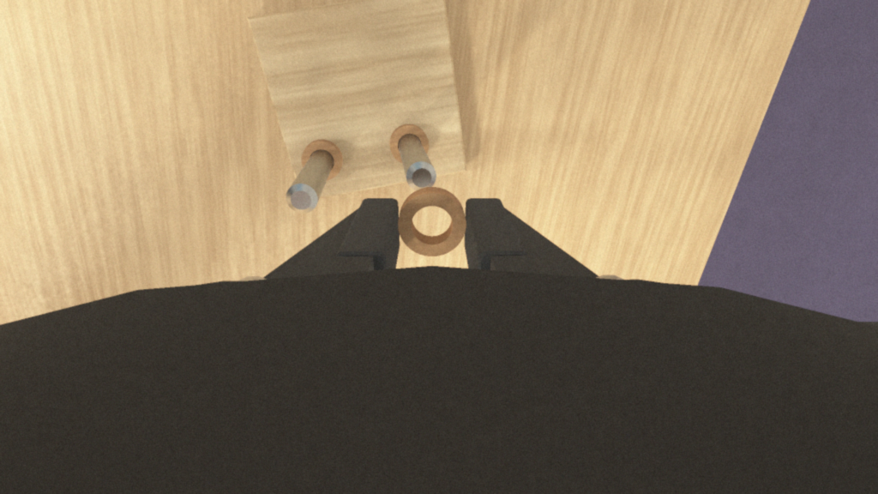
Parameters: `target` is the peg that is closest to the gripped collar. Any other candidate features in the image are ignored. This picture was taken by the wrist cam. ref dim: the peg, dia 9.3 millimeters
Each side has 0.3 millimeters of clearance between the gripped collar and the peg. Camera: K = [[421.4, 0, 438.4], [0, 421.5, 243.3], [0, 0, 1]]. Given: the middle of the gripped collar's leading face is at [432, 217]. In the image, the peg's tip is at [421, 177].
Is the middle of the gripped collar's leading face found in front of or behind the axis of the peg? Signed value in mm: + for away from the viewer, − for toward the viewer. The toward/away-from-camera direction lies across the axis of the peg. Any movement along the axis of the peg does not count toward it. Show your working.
Leading end at [432, 217], peg at [421, 177]
Gap along the axis ≈ 26.1 mm
Pushed straight on, it lands at [421, 188]
Its miss has a component of 10.2 px away from the viewer
Scale that way ≈ 3.19 px/mm
Offset = 10.2 / 3.19 = 3.2 mm
Final answer: 3.2
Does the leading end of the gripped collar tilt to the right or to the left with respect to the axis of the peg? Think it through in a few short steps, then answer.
Leading end at [432, 217]
10 mm back along its center line: [432, 233]
If it were straight, that would be at [437, 232]
The difference has a component of 4.9 px to the left
At about 4.39 px/mm, that's 4.9 / 4.39 = 1.1 mm
Its tail end leans asin(1.1 / 10) = 6° that way, so its leading end points to the right
Final answer: Right
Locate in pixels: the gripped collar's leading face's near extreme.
[421, 188]
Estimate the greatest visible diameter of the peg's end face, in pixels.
20 px
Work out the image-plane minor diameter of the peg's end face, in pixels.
19 px
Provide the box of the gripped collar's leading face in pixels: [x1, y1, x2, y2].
[399, 186, 464, 247]
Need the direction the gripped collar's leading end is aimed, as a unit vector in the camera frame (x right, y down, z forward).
[-0.02, -0.40, 0.91]
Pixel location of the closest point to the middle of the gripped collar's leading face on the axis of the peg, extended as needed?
[432, 205]
